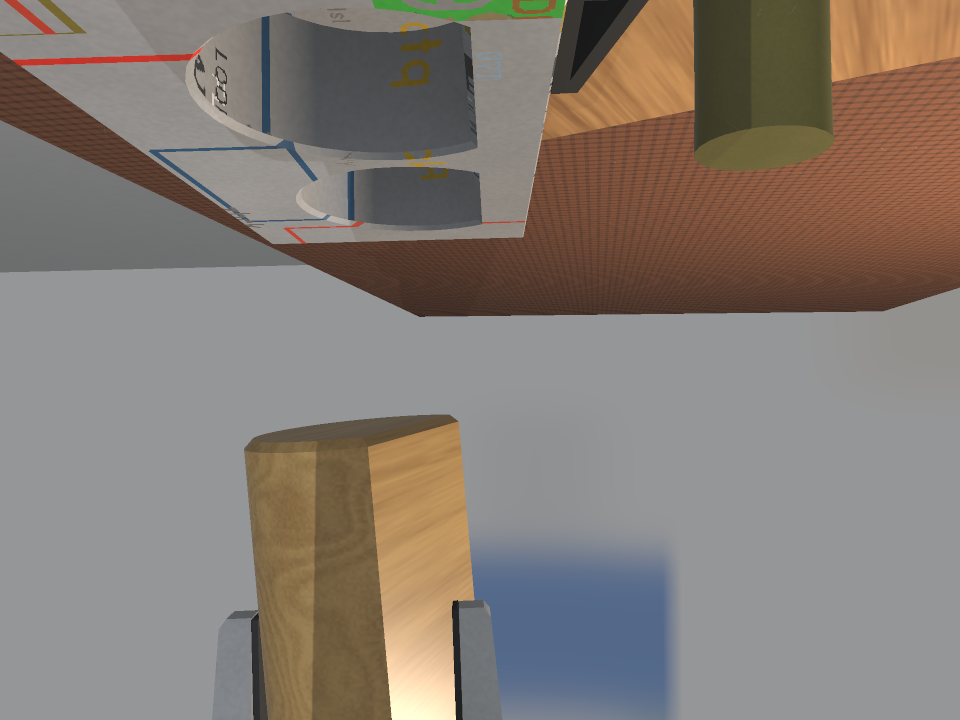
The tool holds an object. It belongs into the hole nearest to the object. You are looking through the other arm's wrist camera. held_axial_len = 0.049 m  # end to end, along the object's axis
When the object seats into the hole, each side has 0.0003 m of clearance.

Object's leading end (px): (361, 426)
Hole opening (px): (413, 203)
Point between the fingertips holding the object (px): (357, 609)
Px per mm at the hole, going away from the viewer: 1.8
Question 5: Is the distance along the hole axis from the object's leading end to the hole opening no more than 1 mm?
No
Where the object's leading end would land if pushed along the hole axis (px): (358, 198)
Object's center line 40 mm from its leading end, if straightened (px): (365, 705)
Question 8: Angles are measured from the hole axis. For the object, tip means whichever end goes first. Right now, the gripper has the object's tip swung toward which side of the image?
Left
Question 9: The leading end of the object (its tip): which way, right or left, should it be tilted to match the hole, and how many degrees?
Right, 4°
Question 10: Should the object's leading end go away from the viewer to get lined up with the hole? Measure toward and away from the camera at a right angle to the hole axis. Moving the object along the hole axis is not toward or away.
Yes
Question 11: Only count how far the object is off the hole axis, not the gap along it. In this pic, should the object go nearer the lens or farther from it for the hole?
Farther
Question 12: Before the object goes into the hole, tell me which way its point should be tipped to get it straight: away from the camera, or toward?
Away
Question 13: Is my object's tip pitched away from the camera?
No.
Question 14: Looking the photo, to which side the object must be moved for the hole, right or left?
Right
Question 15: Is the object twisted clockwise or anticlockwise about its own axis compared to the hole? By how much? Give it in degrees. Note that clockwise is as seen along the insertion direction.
Anticlockwise, 22°
